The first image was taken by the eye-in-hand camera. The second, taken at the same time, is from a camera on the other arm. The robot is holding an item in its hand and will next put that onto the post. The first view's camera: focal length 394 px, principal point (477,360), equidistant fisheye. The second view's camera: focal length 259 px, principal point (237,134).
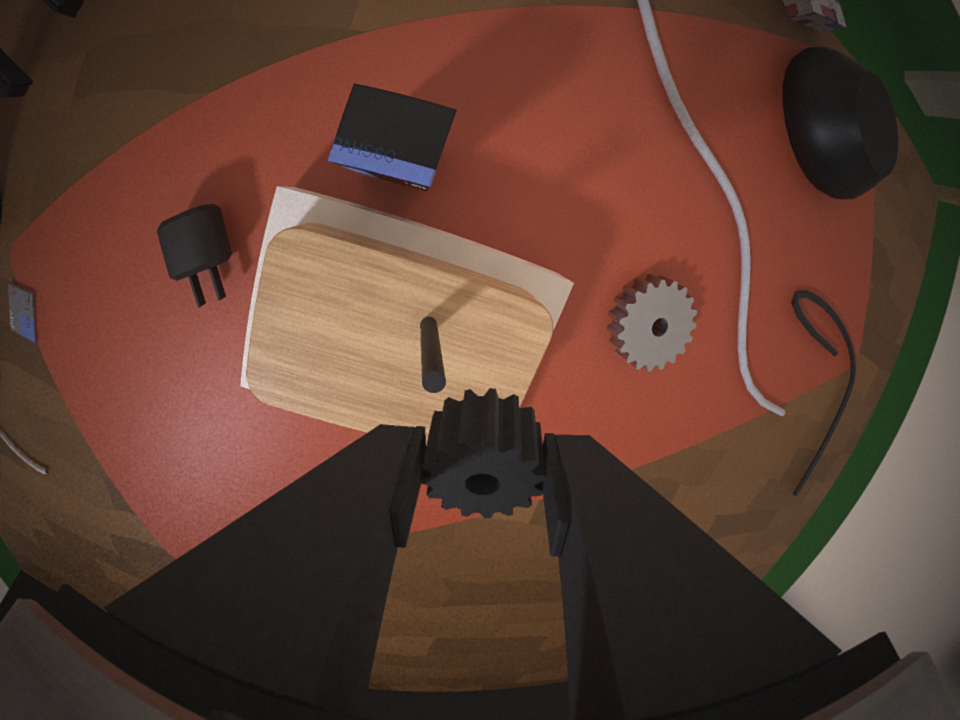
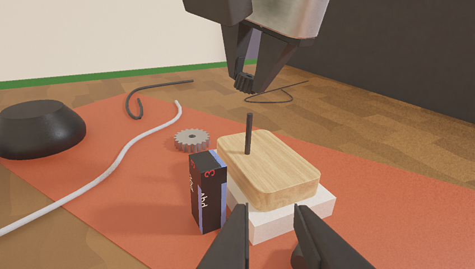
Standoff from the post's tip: 23.1 mm
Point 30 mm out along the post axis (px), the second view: (251,85)
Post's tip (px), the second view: (249,113)
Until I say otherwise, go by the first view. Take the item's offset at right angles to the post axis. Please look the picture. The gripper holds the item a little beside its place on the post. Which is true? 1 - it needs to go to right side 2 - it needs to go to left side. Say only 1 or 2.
2
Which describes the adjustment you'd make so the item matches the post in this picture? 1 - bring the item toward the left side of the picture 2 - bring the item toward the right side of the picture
1
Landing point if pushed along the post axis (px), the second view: (243,110)
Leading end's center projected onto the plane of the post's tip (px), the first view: (471,382)
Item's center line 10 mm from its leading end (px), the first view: (483,467)
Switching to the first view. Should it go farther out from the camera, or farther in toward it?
Farther in toward the camera, 2.0 mm.
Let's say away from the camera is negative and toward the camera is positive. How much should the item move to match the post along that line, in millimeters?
+2.0 mm
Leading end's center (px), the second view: (244,89)
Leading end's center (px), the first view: (485,431)
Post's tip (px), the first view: (434,382)
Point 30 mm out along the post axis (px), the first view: (441,452)
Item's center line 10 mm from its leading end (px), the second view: (247,80)
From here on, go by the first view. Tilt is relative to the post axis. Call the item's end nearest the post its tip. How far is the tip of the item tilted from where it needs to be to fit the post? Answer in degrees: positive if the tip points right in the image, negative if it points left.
+12.5°
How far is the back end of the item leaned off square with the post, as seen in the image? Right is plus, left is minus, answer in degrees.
-12.5°
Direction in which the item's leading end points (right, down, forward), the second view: [-0.30, 0.84, 0.44]
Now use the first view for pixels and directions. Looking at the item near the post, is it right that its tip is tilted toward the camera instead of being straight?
Yes
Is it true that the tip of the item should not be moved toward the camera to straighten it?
Yes
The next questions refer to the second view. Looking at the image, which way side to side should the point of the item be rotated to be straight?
Right
